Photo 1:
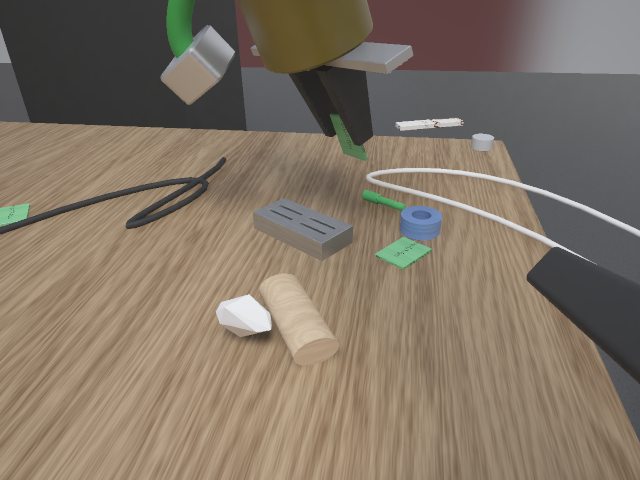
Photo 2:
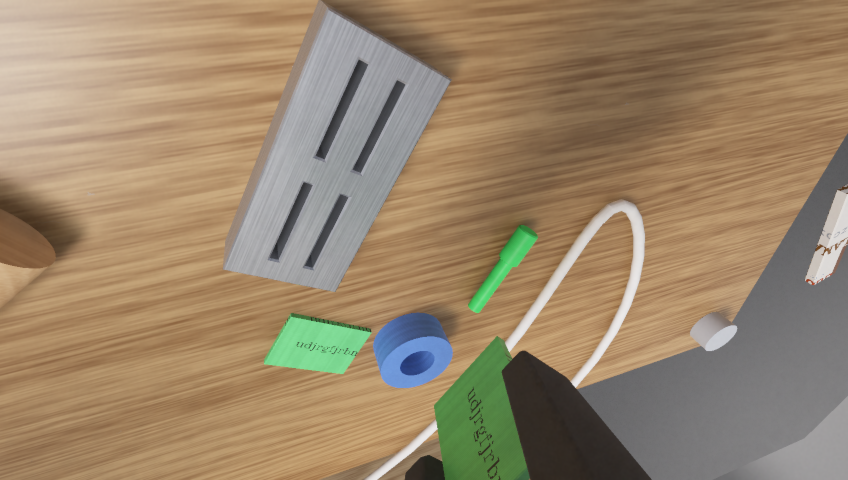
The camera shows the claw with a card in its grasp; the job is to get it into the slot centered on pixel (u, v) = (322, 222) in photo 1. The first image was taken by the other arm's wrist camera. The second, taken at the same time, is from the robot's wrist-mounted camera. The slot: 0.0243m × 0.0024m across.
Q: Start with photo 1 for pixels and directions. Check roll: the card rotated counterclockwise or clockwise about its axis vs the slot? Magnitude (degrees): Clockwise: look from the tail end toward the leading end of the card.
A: 10° clockwise
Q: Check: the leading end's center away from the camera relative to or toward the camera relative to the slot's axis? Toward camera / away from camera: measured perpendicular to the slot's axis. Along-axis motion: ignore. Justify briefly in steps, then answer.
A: Photo 1: leading end at (355, 156), slot at (322, 222)
Photo 2: leading end at (467, 372), slot at (326, 233)
Let g be the gap along the axis, d the offset away from photo 1's camera, and s the offset to the right in photo 1
s ≈ 23.2 mm
In photo 1 it looks 45.5 mm out along the axis: 0.88 g + 0.48 d - 0.02 s = 45.5
In photo 2 it looks 24.2 mm across the axis (right is positive): 0.99 d + 0.11 s = 24.2
Solving: g = 40.3 mm, d = 21.9 mm
So: away
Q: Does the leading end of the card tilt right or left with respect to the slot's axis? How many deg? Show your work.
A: Leading end at (355, 156)
20 mm back along its center line: (347, 132)
If it were straight, that would be at (356, 128)
The difference has a component of 9.0 px left
At about 1.49 px/mm, that's 9.0 / 1.49 = 6.0 mm
Its tail end leans asin(6.0 / 20) = 17° that way, so its leading end points right
So: 17° right
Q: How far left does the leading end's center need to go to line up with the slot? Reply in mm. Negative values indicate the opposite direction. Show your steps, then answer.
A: Leading end at (355, 156), slot at (322, 222)
Gap along the axis ≈ 40.5 mm
Pushed straight in, it lands at (354, 208)
Its miss has a component of 32.3 px right
Scale that way ≈ 1.39 px/mm
Offset = 32.3 / 1.39 = 23.2 mm
So: 23.2
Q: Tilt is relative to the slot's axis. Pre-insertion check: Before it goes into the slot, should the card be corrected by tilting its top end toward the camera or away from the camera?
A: Its top end should be tilted 10° away from the camera.
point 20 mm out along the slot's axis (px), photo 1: (321, 196)
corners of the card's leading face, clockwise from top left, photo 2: (496, 335), (503, 339), (440, 408), (433, 404)
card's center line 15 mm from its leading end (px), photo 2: (481, 420)
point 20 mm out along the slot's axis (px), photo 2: (337, 280)
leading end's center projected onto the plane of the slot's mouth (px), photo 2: (416, 268)
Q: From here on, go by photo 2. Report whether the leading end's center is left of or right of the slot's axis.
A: right
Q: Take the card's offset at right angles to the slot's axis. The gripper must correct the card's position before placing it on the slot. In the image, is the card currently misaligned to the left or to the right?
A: To the right
